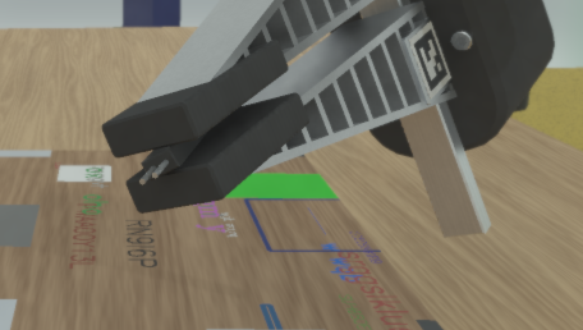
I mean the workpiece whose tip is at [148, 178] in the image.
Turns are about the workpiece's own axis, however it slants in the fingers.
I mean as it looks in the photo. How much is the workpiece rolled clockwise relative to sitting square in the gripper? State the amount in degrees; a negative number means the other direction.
-9

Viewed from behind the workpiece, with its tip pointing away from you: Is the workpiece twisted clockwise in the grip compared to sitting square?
Yes

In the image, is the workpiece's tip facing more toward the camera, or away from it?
Toward

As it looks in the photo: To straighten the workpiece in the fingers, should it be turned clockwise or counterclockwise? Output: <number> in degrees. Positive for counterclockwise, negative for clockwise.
-9
